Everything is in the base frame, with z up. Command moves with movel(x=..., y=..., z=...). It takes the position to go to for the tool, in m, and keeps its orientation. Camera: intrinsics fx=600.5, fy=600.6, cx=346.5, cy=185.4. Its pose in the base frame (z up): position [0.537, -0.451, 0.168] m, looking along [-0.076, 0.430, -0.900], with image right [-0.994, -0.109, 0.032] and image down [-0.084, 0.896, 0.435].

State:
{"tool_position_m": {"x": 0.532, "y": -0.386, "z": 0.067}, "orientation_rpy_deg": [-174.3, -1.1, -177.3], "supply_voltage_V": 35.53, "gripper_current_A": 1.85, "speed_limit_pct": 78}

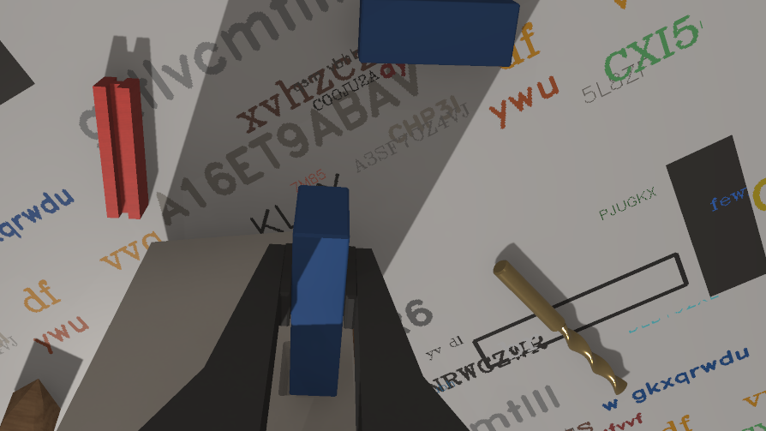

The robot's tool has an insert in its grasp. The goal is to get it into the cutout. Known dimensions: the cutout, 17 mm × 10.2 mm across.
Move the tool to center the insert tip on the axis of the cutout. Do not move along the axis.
movel(x=0.534, y=-0.386, z=0.065)

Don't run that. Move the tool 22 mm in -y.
movel(x=0.532, y=-0.408, z=0.067)
